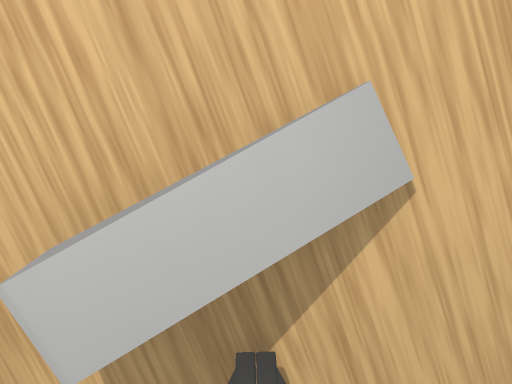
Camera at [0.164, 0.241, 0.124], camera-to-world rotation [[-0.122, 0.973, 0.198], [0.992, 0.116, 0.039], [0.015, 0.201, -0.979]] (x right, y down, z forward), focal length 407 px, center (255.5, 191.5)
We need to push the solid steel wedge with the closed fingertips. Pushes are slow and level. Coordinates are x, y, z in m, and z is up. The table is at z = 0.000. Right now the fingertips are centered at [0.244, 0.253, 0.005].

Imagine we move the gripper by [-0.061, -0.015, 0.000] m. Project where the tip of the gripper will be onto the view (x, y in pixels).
[229, 174]

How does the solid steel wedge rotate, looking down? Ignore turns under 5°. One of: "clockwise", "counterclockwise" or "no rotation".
counterclockwise
